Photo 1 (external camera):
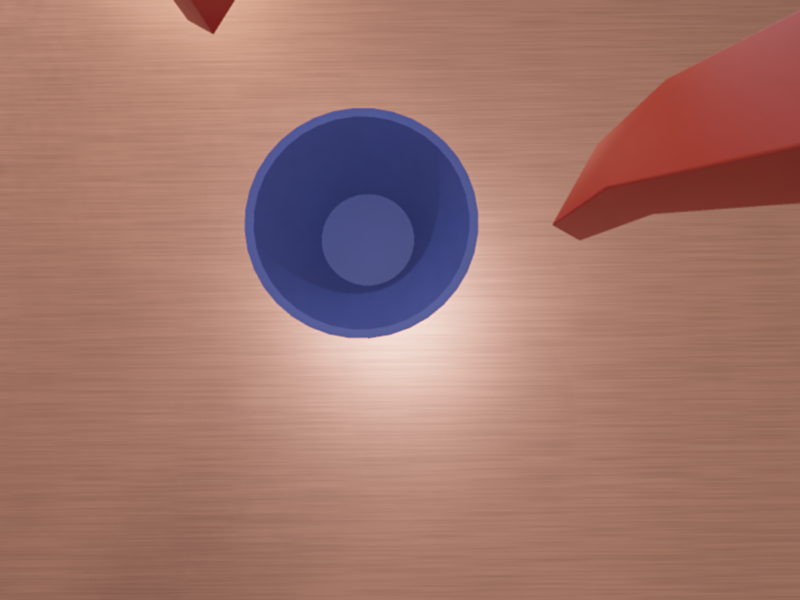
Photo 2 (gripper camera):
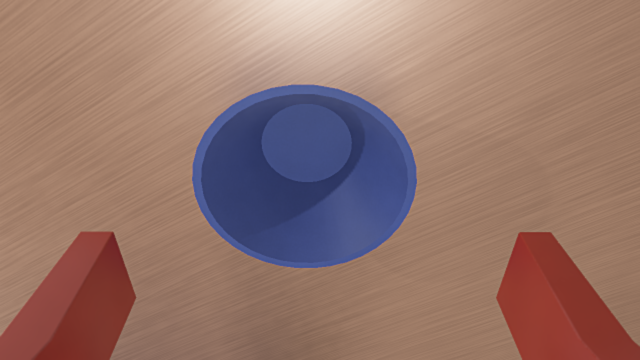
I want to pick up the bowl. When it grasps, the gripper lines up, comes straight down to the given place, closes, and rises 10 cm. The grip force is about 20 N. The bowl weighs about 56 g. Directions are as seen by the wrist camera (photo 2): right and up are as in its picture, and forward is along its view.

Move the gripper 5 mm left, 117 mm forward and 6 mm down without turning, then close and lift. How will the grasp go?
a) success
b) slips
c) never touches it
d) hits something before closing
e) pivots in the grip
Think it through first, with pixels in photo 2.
Open fingertips: (216, 234) and (400, 234)
Their height above the table: 12 mm
Way in: clear.
The fingers overlap it by 28 mm from their tips.
They meet a corner or a slope.
That's too steep for friction to hold.
Answer: b
